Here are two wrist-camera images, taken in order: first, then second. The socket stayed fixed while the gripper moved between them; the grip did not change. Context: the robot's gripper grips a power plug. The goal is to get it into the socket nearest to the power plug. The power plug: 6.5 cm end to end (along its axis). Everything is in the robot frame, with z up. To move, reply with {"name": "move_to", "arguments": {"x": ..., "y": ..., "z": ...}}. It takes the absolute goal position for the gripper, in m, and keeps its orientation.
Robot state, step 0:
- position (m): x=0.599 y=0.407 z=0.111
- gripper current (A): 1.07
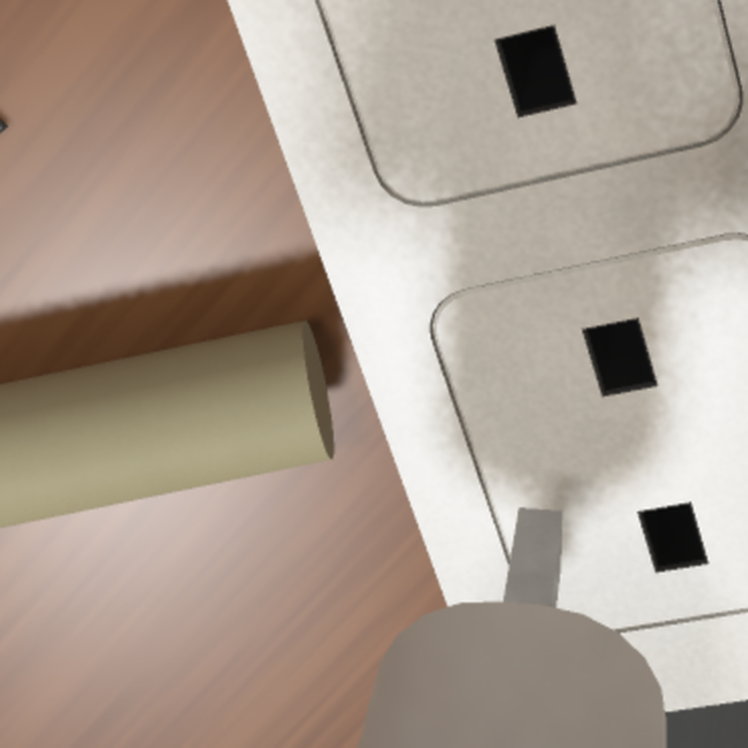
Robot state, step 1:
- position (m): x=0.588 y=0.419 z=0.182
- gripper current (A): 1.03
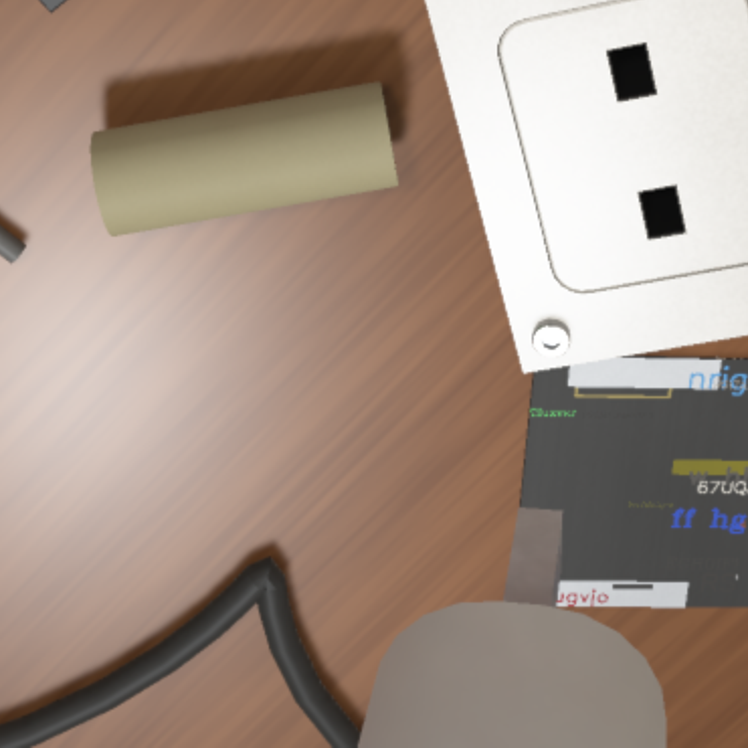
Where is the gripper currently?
x=0.588 y=0.419 z=0.182
